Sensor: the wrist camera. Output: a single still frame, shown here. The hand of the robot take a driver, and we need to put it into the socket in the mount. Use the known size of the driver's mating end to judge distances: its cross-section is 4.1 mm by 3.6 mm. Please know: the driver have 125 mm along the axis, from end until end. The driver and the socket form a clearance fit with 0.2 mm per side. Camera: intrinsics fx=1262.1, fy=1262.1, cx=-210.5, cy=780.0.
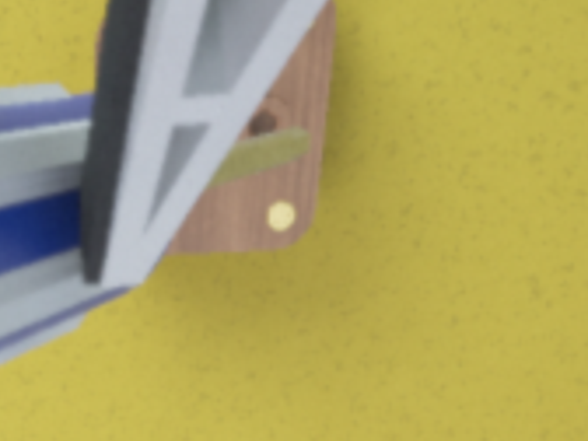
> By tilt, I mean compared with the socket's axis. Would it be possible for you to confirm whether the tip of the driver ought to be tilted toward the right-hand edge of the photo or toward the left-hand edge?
It ought to be tilted toward the left-hand edge.
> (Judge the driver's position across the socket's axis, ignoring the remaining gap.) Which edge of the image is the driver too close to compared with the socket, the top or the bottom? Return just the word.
top
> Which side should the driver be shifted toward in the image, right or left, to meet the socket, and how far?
Left, 3.7 mm
